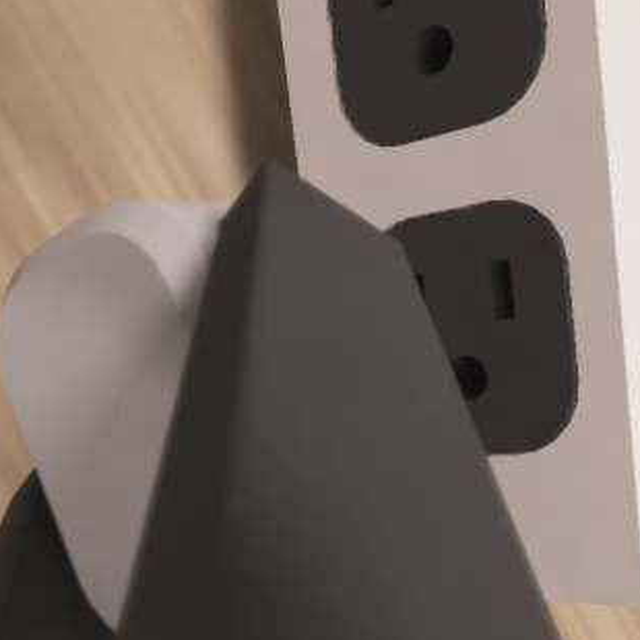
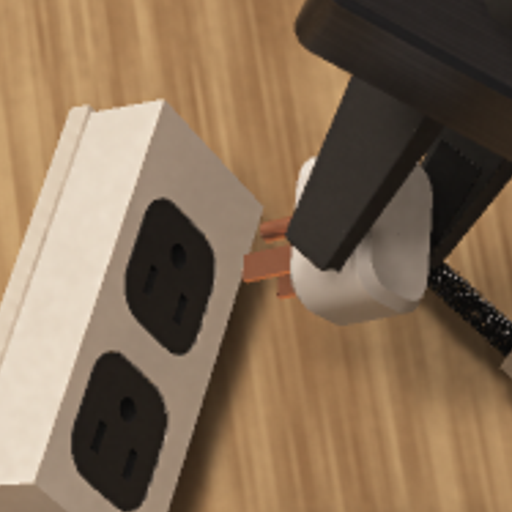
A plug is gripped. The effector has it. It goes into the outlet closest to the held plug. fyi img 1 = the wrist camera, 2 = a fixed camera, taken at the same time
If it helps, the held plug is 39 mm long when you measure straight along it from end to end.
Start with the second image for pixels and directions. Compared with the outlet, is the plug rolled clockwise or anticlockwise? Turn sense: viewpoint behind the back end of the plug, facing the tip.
anticlockwise

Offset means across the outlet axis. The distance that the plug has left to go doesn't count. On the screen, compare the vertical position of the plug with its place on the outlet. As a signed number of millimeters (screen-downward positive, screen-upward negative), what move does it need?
+2 mm

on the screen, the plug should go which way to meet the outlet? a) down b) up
a

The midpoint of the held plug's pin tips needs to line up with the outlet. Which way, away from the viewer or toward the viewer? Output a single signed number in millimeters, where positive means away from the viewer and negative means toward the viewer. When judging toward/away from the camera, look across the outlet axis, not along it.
-2

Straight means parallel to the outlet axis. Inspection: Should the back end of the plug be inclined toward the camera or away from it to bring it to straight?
The back end should be inclined 2° away from the camera.
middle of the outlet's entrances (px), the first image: [461, 334]
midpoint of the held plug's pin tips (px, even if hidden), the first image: [357, 377]
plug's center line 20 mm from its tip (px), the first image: [257, 406]
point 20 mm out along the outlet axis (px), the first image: [382, 348]
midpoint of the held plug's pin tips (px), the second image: [263, 256]
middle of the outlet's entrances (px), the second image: [171, 277]
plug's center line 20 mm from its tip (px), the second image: [332, 241]
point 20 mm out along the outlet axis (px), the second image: [240, 268]
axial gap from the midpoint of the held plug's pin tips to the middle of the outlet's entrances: 25 mm
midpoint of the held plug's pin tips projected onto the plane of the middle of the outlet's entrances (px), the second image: [175, 268]
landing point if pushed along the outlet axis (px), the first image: [461, 355]

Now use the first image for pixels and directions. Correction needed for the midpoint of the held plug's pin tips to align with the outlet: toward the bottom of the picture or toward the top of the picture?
up

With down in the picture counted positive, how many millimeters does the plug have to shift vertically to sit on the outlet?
-3 mm
